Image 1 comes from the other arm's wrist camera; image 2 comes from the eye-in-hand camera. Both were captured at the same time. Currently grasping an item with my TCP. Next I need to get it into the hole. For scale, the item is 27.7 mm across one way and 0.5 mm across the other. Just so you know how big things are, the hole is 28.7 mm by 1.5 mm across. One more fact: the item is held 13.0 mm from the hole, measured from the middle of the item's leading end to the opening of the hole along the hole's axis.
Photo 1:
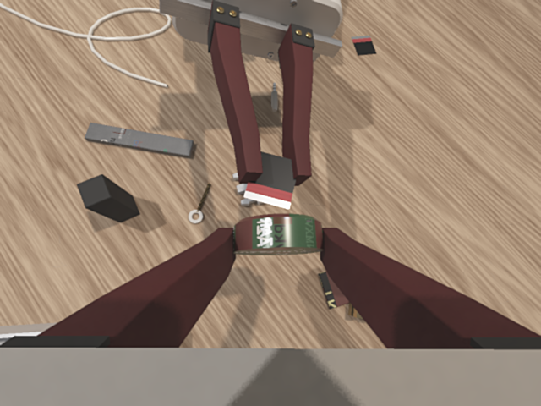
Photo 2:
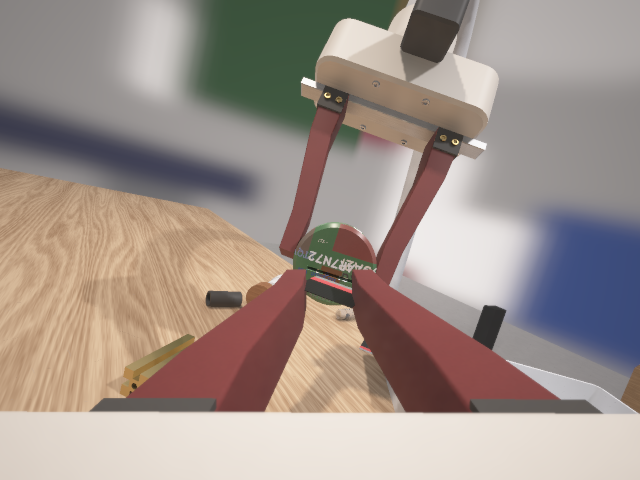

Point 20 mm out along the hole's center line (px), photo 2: [330, 284]
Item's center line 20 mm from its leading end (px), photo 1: [274, 172]

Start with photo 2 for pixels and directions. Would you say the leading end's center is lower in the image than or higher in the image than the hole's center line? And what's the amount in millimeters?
1.9 mm lower

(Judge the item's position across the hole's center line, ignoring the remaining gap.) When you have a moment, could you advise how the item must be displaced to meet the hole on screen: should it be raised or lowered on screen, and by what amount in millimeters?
Raised, 1.9 mm

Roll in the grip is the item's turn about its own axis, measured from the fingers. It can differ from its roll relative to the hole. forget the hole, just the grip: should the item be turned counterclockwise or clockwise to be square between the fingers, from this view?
counterclockwise
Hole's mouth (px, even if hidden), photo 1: [276, 224]
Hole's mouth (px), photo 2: [331, 275]
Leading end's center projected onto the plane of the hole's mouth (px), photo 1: [266, 224]
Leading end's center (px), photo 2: [340, 284]

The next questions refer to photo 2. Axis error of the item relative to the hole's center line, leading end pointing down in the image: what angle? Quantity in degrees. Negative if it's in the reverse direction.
4.7

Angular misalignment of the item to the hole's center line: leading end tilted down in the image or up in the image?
Down
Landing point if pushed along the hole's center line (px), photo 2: [340, 278]
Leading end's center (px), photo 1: [266, 203]

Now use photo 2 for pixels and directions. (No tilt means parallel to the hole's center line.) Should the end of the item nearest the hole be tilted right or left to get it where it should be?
left

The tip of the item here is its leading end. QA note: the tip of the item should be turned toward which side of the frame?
Left
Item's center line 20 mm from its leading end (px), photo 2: [329, 291]
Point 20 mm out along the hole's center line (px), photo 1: [275, 191]
